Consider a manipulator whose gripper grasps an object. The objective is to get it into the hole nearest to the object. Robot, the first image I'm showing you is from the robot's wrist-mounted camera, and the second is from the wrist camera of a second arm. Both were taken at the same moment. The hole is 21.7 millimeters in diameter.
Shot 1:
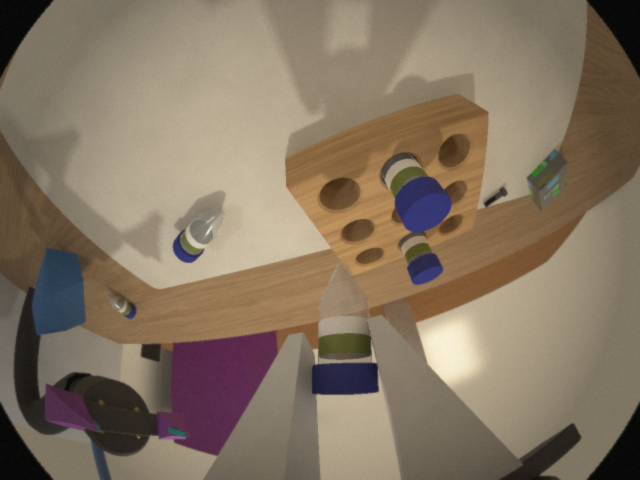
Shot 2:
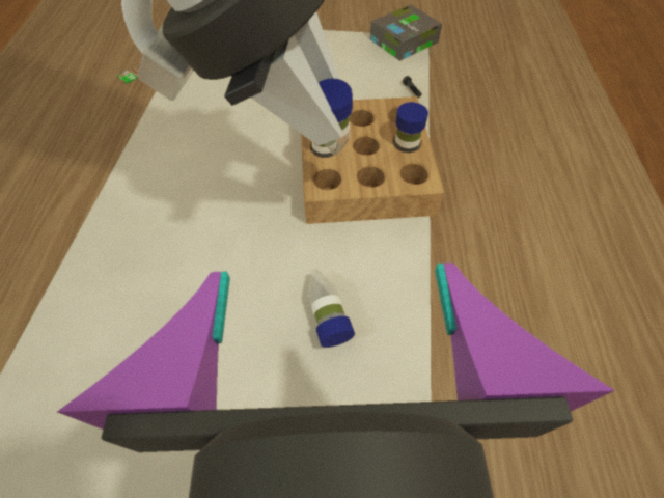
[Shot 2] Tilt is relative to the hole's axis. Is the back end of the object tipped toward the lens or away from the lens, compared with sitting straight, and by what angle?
Toward the lens, 9°

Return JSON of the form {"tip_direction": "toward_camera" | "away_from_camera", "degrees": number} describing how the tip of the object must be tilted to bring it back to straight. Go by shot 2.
{"tip_direction": "toward_camera", "degrees": 9}

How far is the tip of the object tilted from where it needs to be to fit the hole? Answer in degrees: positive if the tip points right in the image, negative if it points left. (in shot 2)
+2°

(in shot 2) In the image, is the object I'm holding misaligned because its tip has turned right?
Yes

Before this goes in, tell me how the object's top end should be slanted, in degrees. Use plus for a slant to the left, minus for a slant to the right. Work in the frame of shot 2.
-2°

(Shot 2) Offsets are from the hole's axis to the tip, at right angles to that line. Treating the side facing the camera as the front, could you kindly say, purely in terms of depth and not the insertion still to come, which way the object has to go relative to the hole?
Toward the back

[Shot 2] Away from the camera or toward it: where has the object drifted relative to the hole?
Toward it

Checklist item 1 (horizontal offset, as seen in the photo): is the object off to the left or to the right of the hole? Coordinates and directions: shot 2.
Right
